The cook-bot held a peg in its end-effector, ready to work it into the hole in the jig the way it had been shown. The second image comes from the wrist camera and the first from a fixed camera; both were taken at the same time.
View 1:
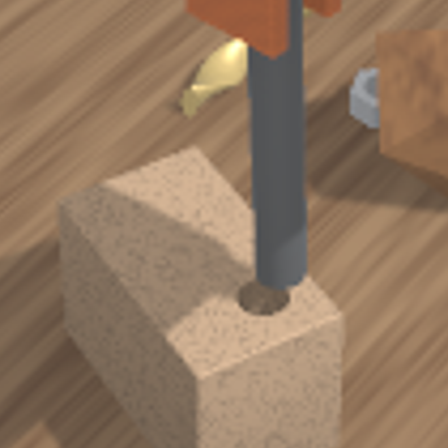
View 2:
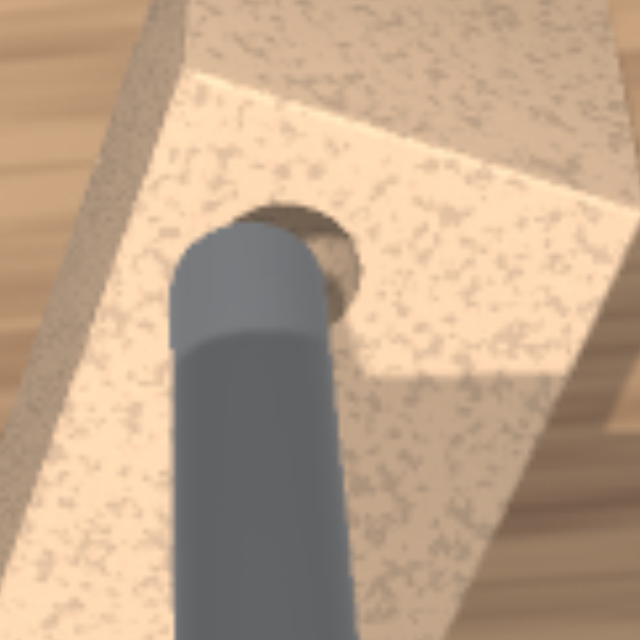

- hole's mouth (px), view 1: [263, 297]
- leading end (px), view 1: [281, 270]
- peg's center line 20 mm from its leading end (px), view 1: [279, 191]
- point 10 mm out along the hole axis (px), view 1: [263, 257]
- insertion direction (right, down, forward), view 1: [-0.06, 0.81, 0.58]
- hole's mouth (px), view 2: [283, 272]
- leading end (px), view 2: [247, 291]
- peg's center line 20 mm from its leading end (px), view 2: [257, 469]
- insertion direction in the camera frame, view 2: [0.04, -0.60, 0.80]
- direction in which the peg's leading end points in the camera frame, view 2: [-0.01, -0.60, 0.80]
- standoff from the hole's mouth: 6.6 mm
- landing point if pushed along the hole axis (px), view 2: [249, 239]
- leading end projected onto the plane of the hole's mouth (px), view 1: [280, 296]
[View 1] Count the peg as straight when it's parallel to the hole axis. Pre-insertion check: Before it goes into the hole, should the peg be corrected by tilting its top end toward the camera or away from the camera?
Its top end should be tilted 2° away from the camera.
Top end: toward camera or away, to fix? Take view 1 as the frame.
away
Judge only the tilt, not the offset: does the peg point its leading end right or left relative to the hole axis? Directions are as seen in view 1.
right
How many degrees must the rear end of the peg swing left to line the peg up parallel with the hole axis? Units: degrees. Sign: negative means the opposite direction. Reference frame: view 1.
-2
